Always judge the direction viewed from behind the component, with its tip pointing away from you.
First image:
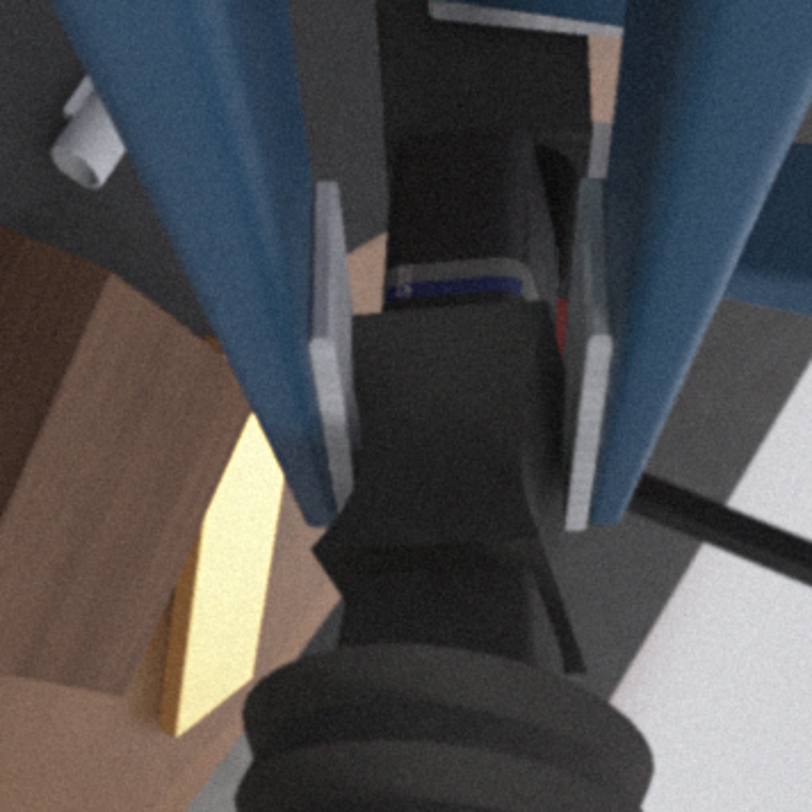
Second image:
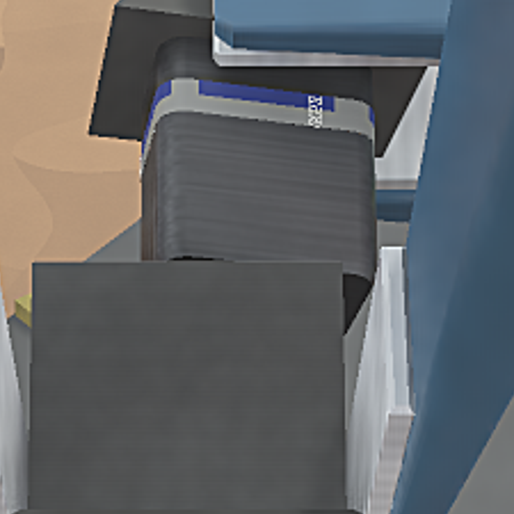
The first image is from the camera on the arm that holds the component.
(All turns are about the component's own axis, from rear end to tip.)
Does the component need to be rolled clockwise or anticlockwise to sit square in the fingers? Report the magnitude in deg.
10.8° clockwise
